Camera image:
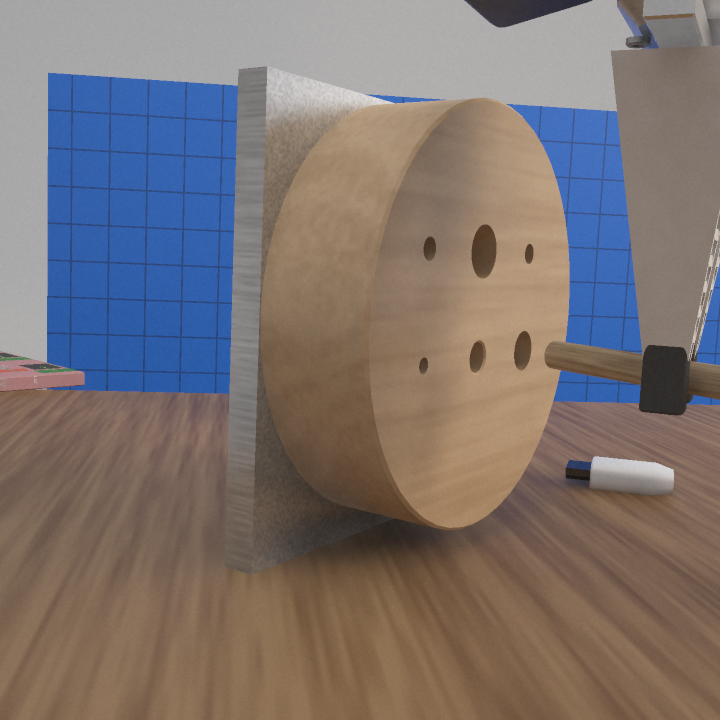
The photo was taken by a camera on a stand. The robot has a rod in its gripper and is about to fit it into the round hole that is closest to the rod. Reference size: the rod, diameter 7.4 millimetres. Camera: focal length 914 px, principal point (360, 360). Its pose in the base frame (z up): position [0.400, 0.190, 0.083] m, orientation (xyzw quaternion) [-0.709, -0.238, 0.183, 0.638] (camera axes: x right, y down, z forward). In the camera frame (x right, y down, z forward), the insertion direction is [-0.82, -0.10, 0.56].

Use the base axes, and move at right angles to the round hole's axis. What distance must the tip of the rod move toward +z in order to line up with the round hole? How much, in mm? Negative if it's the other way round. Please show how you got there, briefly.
Move toward the bottom of the picture ≈ 3.1 mm, along [0.00, -0.12, -0.99]
Move further from the camera ≈ 0.4 mm, along [0.00, 0.99, -0.12]
z: 3.1 × -0.99 + 0.4 × -0.12 = -3.1 mm
Final answer: -3.1
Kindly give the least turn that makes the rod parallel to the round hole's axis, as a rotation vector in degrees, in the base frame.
[0, 0, 21]
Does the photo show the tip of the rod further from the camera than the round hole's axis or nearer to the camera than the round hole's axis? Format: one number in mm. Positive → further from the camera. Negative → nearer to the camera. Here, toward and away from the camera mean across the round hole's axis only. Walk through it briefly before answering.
Tip at (554, 354), round hole at (477, 357)
Gap along the axis ≈ 22.4 mm
Pushed straight in, it lands at (478, 346)
Its miss has a component of 0.7 px nearer to the camera
Scale that way ≈ 1.66 px/mm
Offset = 0.7 / 1.66 = 0.4 mm
Final answer: -0.4
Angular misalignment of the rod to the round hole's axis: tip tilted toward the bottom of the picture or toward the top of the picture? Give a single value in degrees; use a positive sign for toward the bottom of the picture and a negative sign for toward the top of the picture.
-3
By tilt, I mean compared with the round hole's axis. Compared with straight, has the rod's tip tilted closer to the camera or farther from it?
Farther from the camera.
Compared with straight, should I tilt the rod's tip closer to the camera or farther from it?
Closer to the camera.
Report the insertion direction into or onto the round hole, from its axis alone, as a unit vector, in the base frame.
[-1.00, 0.00, 0.00]
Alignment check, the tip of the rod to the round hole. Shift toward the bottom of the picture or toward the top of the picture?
down
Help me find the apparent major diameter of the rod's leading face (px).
28
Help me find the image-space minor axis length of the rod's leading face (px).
20
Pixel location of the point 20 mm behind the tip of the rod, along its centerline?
(613, 364)
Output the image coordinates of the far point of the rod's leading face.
(564, 356)
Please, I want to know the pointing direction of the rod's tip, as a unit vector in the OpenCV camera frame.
[-0.55, -0.13, 0.82]
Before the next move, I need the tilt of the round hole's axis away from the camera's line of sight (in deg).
63
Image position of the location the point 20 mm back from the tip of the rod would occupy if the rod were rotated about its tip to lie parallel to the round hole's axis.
(629, 362)
